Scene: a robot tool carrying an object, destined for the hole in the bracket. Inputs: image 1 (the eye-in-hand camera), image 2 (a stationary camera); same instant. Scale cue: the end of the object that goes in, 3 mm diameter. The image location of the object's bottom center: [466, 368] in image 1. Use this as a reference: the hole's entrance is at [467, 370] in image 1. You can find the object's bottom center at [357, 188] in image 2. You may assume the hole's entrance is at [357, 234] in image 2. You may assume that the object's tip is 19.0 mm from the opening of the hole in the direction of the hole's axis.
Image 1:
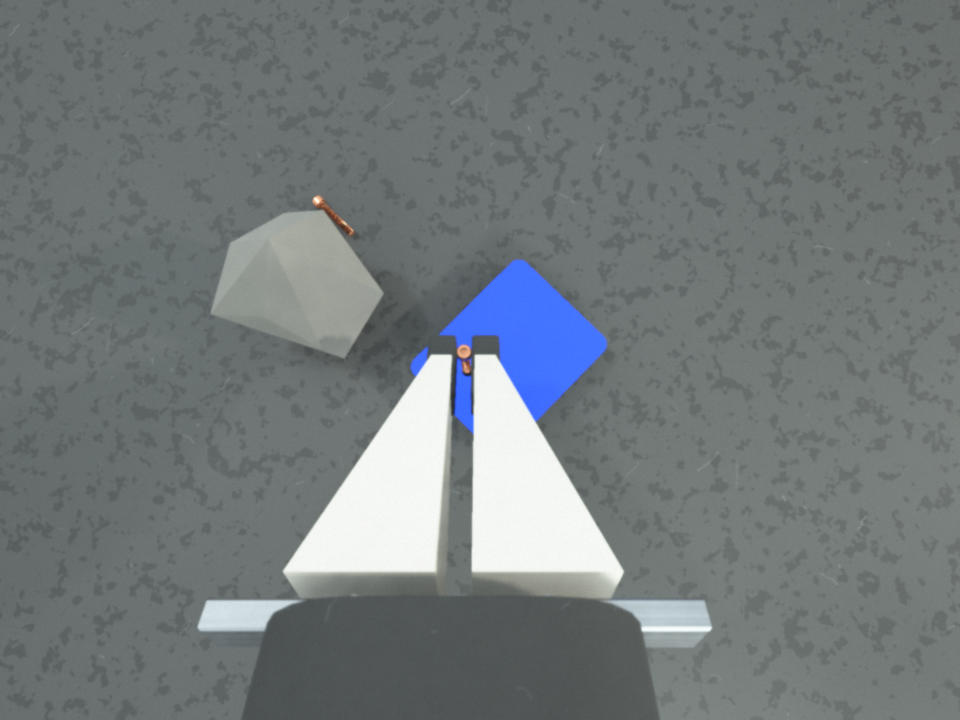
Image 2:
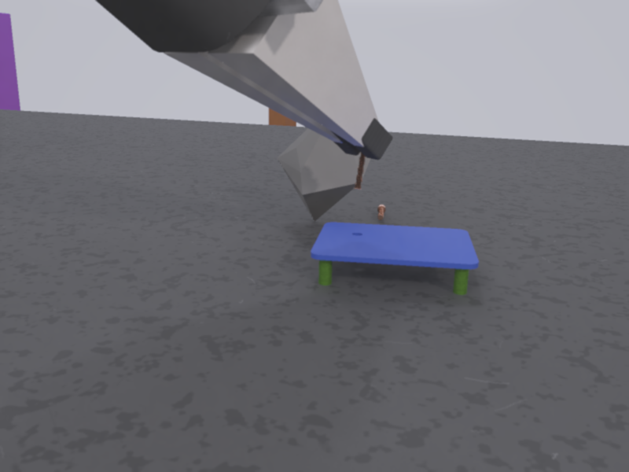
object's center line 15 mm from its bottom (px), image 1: [464, 357]
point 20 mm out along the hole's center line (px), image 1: [466, 366]
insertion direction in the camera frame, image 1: [0.00, 0.10, 0.99]
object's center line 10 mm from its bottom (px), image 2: [361, 164]
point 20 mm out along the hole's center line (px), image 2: [359, 186]
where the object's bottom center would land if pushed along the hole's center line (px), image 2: [355, 234]
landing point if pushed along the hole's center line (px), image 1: [467, 373]
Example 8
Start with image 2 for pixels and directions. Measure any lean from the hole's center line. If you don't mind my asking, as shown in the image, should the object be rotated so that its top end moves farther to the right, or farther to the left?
Its top end should move 7° farther to the left.
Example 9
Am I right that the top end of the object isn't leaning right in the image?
No
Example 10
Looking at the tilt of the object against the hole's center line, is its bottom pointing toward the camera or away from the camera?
toward
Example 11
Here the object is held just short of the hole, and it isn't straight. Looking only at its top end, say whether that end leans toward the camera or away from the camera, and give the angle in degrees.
Away from the camera, 7°
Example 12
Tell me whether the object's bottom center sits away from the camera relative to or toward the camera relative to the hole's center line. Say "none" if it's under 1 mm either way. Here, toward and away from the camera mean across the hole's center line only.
none
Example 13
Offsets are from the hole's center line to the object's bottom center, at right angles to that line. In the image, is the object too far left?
Yes
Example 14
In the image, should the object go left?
No
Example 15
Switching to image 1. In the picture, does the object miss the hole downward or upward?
It misses downward in the picture.
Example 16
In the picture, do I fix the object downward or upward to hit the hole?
Fix it upward in the picture.
